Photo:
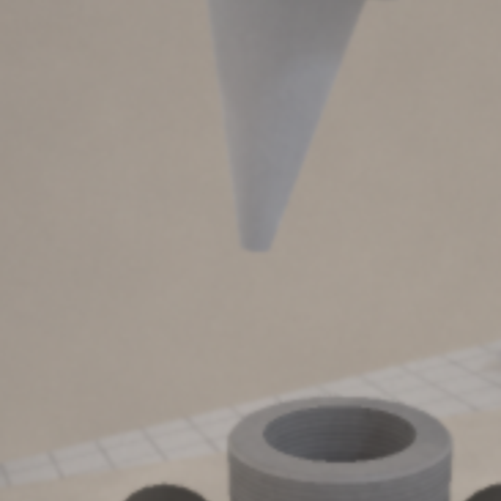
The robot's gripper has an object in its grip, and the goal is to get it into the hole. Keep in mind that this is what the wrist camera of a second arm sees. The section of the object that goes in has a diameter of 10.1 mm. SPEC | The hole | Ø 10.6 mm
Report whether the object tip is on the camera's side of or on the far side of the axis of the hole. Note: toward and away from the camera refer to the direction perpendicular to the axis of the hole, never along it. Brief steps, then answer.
Leading end at x=254, y=247, hole at x=339, y=432
Gap along the axis ≈ 11.6 mm
Pushed straight in, it lands at x=259, y=412
Its miss has a component of 21.0 px away from the camera
Scale that way ≈ 5.12 px/mm
Offset = 21.0 / 5.12 = 4.1 mm
Answer: far side
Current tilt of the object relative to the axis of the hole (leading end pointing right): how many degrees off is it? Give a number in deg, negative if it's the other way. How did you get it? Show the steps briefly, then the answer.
Leading end at x=254, y=247
10 mm back along its center line: x=273, y=87
If it were straight, that would be at x=250, y=85
The difference has a component of 23.0 px right
At about 15.98 px/mm, that's 23.0 / 15.98 = 1.4 mm
Its rear end leans asin(1.4 / 10) = 8° that way, so its leading end points left
Answer: -8
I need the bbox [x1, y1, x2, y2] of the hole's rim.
[263, 406, 416, 462]
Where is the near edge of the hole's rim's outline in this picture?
x=342, y=462
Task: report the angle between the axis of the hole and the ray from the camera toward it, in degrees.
69
